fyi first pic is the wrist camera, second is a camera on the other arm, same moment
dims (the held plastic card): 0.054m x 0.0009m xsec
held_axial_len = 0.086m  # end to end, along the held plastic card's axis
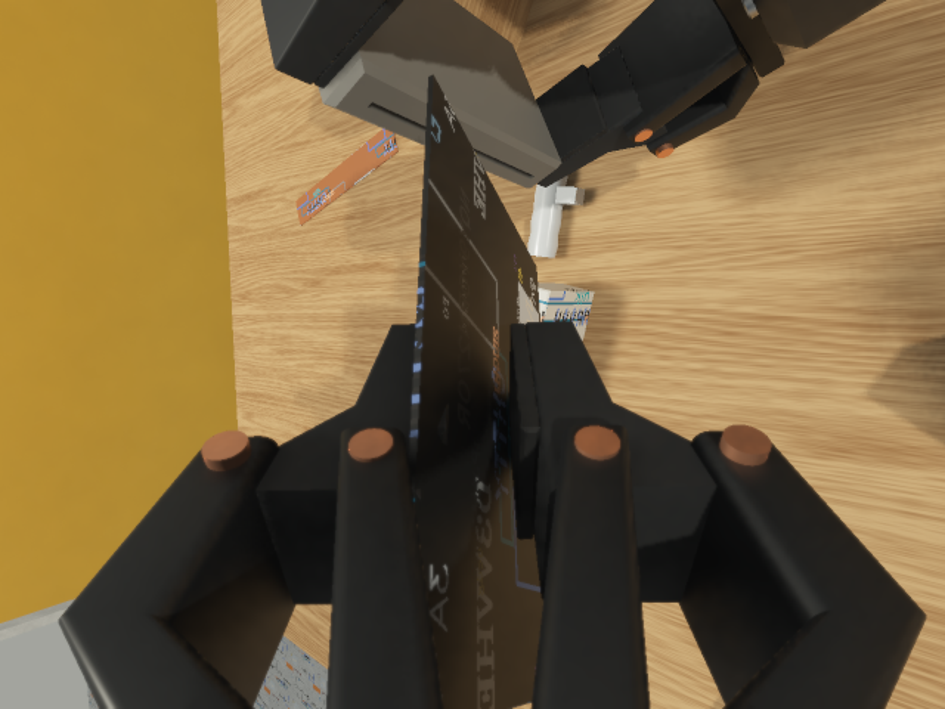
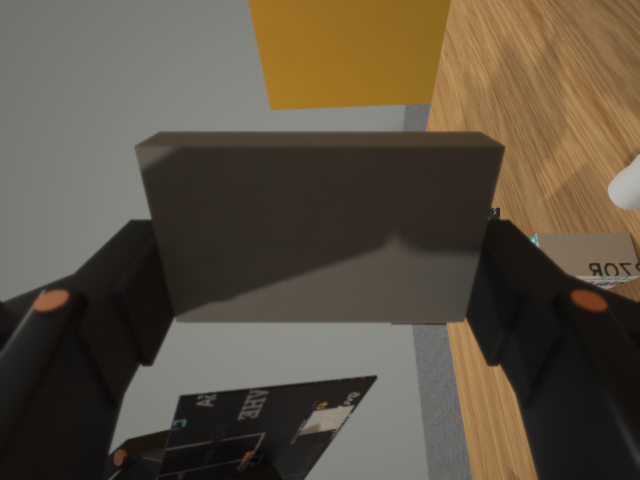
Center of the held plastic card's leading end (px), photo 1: [493, 190]
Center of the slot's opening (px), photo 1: [465, 147]
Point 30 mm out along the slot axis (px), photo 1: [507, 264]
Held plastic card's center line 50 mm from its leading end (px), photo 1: [500, 432]
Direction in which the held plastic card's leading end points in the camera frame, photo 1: [0.00, -0.89, 0.46]
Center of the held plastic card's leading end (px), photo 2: [291, 384]
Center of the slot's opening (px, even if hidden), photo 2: [323, 307]
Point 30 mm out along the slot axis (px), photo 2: [323, 390]
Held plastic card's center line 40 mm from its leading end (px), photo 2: [251, 460]
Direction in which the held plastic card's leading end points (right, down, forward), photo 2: [0.35, -0.79, -0.51]
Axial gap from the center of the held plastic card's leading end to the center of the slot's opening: 19 mm
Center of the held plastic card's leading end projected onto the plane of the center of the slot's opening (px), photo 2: [289, 328]
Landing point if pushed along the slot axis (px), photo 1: [465, 113]
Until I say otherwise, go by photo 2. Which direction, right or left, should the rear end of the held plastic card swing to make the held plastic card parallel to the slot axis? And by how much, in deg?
Right, 20.3°
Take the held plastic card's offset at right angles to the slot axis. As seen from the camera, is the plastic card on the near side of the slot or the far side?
near
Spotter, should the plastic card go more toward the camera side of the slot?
No
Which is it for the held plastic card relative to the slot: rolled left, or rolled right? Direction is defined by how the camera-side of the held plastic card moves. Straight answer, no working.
Right
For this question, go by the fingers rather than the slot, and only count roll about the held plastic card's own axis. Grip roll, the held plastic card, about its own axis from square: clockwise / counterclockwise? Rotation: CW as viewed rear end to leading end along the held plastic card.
Counterclockwise
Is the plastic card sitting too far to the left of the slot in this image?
Yes
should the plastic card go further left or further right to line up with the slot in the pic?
further right
